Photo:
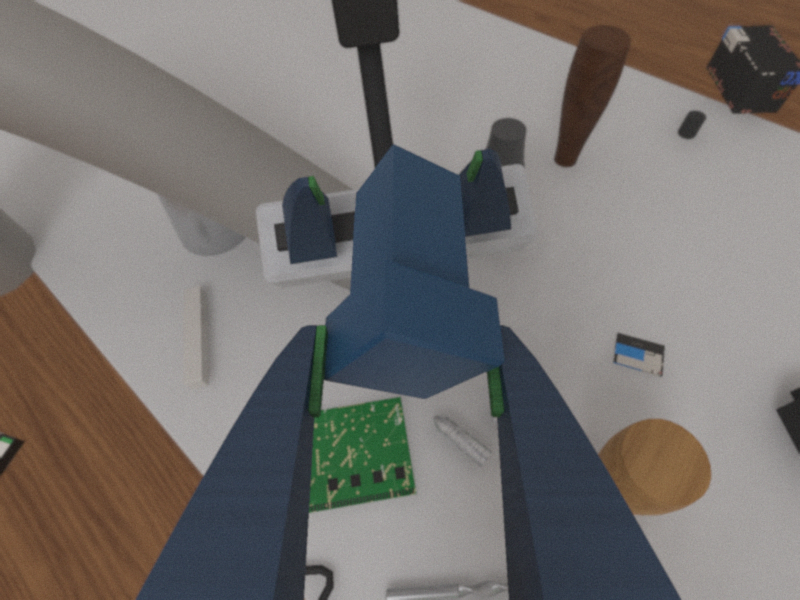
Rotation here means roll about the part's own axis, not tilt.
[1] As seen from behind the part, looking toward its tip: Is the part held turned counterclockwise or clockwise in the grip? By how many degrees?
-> clockwise, 31 deg
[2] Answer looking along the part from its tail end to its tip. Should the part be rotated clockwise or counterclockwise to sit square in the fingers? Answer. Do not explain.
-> counterclockwise
